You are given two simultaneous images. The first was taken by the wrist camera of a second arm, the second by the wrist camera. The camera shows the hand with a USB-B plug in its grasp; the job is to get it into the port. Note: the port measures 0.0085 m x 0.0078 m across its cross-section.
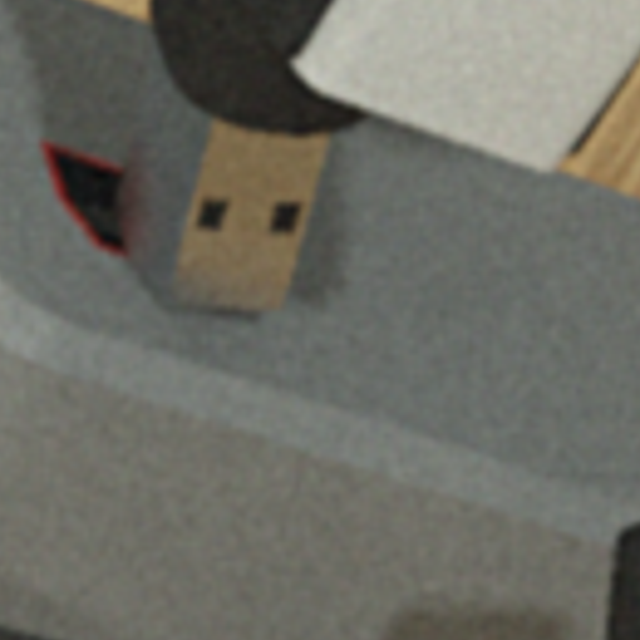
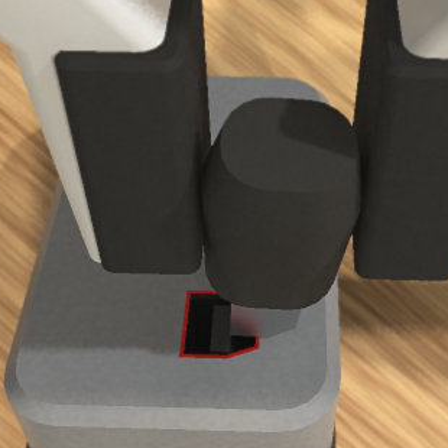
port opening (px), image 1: [138, 216]
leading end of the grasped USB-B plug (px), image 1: [207, 263]
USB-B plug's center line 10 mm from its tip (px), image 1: [251, 93]
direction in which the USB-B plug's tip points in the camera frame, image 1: [-0.18, 0.83, 0.53]
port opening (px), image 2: [221, 323]
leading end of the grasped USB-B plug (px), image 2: [264, 303]
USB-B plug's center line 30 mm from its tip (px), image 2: [284, 174]
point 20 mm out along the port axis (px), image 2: [213, 197]
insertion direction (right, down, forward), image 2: [0.00, 0.64, 0.77]
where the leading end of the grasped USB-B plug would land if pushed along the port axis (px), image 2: [264, 310]
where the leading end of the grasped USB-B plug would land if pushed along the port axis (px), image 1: [194, 285]
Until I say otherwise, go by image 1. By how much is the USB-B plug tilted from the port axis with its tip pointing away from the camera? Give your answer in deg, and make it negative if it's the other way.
12
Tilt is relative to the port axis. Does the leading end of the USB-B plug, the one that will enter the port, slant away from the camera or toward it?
away
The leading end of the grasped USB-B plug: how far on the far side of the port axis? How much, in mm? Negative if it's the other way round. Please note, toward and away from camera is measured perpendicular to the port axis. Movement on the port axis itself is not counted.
-3
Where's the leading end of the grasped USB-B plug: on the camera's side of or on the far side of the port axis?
camera's side
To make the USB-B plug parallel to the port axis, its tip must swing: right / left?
left
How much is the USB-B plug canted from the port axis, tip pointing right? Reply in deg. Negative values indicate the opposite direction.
14
